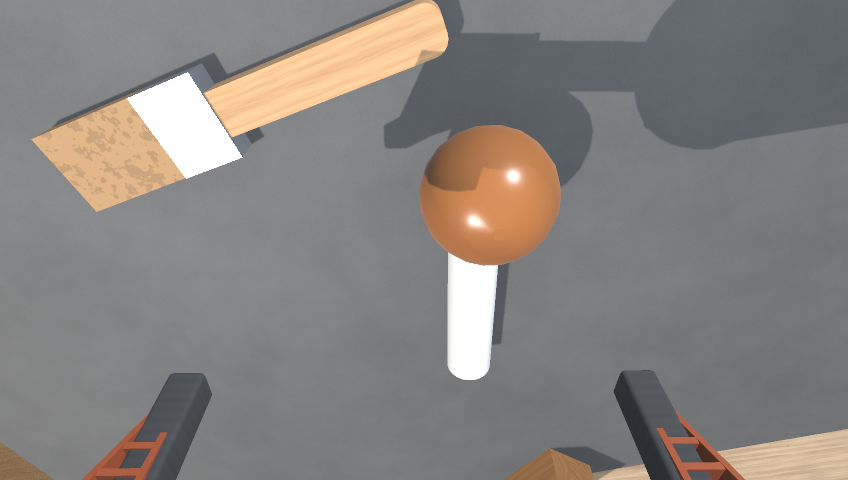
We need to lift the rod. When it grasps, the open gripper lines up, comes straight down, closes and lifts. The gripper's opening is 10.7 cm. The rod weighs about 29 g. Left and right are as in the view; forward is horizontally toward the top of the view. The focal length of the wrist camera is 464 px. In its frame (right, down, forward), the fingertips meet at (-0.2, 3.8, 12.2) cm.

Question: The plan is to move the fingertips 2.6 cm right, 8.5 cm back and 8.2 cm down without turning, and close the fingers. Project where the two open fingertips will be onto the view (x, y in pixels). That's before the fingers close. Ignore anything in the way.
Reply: (362, 359) and (570, 358)

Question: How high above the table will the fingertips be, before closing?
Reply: 2.0 cm

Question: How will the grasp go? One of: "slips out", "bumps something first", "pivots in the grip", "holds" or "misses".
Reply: slips out
